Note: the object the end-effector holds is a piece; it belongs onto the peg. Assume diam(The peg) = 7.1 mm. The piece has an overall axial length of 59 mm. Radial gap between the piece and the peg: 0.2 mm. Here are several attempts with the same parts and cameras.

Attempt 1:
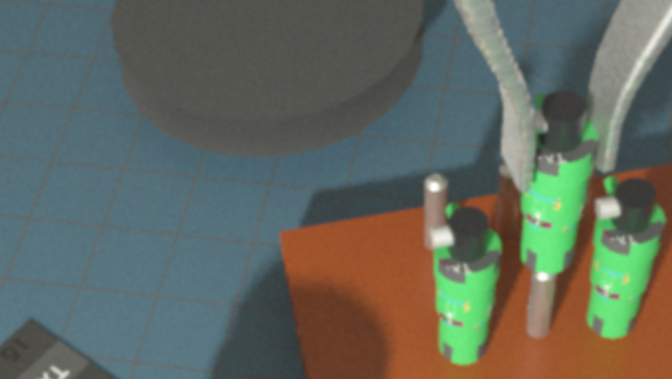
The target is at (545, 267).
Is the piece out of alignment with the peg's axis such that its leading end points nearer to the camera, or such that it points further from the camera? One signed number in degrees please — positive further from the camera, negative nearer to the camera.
0
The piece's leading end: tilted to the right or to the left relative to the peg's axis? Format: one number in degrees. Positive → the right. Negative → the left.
0
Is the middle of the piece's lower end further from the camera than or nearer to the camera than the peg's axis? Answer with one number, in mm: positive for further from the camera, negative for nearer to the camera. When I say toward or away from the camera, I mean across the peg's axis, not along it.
0
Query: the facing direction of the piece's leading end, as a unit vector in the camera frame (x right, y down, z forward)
[0.08, 0.55, 0.83]

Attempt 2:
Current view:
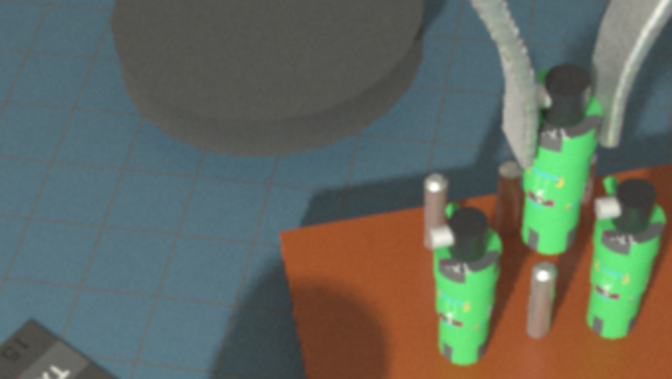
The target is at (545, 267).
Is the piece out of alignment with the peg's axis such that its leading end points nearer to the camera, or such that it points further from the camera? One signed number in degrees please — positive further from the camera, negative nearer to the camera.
0
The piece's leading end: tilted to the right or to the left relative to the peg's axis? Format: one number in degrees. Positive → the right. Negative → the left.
0
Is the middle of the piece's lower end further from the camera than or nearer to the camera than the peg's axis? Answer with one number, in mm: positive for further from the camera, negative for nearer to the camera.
0
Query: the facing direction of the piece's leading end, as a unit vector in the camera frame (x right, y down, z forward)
[0.07, 0.55, 0.83]

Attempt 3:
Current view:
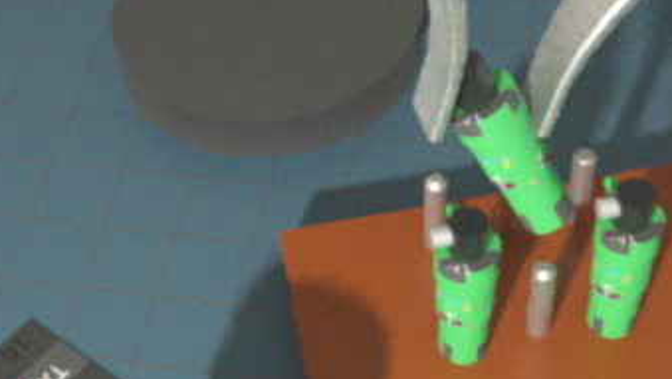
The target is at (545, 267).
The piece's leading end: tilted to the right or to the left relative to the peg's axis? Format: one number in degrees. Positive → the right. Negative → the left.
26
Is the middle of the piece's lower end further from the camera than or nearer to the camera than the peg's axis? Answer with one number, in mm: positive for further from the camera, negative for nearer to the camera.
2
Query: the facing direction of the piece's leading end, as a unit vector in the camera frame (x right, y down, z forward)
[0.50, 0.53, 0.68]

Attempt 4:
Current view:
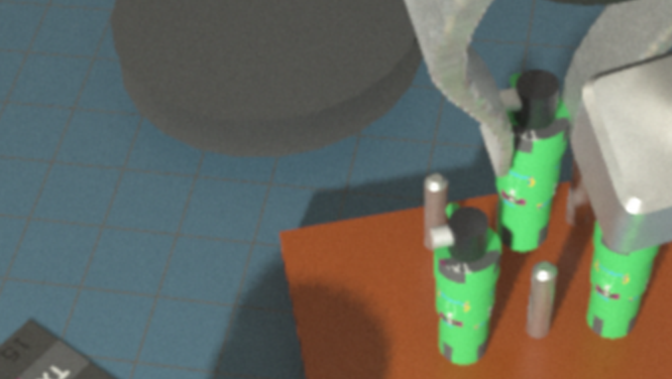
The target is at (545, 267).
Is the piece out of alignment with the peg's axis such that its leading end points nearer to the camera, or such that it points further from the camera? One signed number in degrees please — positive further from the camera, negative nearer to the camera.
0
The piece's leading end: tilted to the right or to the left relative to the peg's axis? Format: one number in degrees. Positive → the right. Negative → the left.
0
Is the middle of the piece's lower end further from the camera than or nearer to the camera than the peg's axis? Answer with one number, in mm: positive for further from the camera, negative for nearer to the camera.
10
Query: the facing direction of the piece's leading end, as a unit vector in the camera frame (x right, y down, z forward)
[0.07, 0.55, 0.83]

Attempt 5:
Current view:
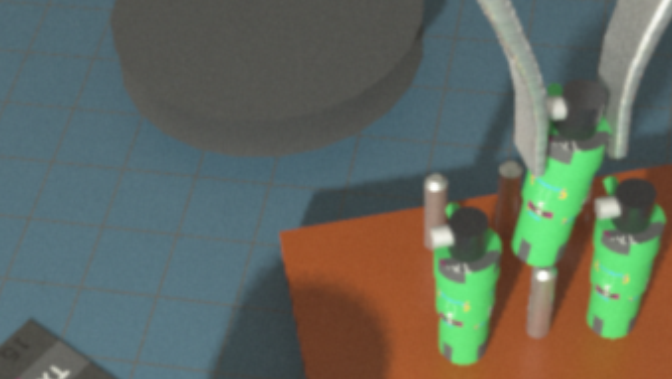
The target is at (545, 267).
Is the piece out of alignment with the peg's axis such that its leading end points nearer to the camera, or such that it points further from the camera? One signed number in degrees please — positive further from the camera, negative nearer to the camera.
-3
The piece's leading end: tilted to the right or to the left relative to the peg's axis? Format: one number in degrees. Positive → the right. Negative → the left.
-7
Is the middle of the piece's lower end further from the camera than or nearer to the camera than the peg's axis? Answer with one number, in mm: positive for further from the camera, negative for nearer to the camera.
1
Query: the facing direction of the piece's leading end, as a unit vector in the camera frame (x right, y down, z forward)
[-0.06, 0.57, 0.82]

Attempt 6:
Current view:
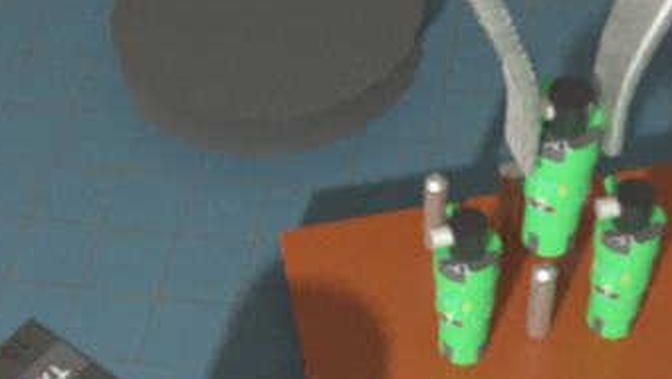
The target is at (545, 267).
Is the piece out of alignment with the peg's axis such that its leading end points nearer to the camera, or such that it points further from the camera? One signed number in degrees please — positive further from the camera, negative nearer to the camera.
3
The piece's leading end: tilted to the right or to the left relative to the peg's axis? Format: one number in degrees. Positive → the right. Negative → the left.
-1
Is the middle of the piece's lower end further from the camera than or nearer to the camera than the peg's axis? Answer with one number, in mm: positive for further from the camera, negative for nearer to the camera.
2
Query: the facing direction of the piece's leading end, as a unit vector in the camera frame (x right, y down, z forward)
[0.06, 0.50, 0.86]

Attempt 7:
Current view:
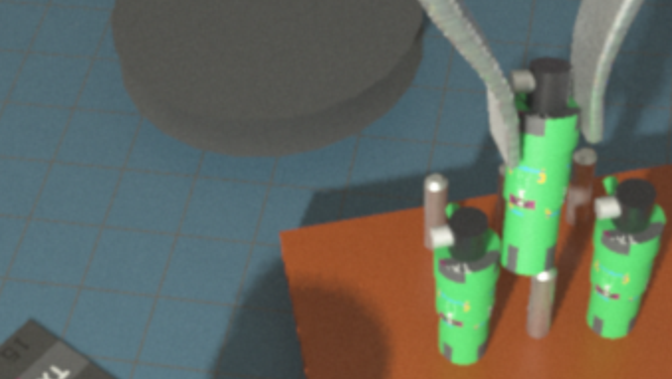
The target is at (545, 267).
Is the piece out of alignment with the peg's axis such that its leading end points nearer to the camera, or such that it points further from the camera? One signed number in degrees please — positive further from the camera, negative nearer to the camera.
-21
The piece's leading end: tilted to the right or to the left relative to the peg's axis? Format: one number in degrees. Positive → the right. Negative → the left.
-1
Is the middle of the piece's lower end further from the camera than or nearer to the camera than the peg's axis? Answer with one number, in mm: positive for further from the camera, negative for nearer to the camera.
-7
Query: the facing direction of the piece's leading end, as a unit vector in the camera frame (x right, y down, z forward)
[-0.01, 0.81, 0.59]

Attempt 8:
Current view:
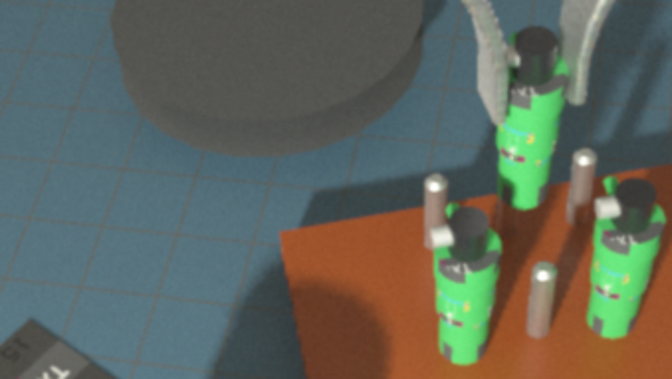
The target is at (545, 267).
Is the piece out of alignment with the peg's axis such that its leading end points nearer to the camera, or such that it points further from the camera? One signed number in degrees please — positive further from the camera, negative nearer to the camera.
0
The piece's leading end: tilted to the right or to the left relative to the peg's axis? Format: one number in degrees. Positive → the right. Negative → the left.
0
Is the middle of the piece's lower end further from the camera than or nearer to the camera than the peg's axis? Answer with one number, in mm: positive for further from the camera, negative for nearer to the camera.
24
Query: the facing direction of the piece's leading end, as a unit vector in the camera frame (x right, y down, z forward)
[0.07, 0.55, 0.83]
